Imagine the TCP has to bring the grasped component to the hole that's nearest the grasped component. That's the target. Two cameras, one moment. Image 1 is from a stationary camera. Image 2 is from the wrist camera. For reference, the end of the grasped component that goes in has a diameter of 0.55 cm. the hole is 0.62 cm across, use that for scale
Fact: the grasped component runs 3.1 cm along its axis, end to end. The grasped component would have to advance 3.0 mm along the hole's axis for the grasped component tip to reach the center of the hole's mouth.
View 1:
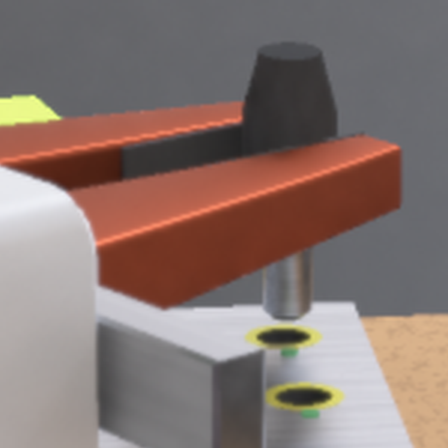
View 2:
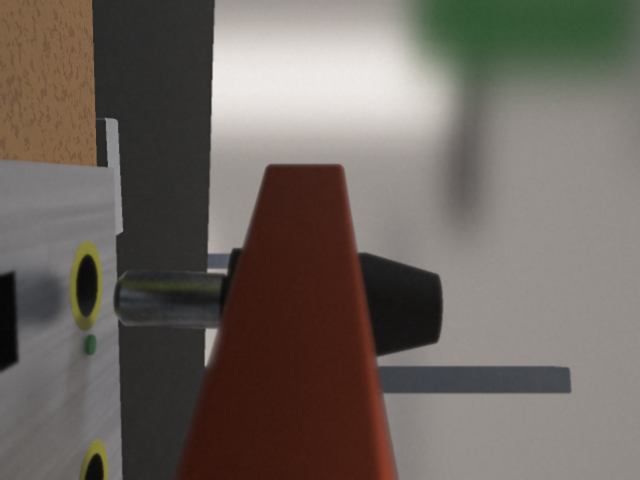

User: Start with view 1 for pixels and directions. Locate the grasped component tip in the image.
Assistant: (287, 315)
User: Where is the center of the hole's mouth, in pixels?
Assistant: (283, 337)
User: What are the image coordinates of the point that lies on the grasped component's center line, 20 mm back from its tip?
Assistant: (289, 146)
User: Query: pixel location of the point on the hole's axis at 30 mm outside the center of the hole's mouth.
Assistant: (283, 81)
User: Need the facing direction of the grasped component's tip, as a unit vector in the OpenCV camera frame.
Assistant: [-0.06, 0.95, 0.31]
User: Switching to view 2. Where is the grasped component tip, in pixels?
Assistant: (119, 297)
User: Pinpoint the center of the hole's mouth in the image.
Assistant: (87, 285)
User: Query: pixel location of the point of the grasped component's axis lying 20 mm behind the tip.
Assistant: (323, 304)
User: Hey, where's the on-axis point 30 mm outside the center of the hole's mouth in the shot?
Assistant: (395, 285)
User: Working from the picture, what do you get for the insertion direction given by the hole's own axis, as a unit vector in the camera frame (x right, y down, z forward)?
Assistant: [-1.00, 0.00, 0.00]
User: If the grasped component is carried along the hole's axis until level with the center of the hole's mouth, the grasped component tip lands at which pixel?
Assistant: (88, 297)
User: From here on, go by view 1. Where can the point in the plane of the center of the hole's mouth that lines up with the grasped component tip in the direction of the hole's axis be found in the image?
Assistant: (287, 340)
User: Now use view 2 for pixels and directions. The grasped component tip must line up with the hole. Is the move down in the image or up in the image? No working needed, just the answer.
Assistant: up
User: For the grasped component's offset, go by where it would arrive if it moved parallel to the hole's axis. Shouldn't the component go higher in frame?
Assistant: Yes
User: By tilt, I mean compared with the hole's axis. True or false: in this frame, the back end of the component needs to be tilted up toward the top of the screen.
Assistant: True
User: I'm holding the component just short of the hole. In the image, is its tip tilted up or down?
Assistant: Up
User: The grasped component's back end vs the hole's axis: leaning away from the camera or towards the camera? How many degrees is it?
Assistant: 1 degree away
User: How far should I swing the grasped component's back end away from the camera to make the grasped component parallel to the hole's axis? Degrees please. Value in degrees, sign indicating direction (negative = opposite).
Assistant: -1
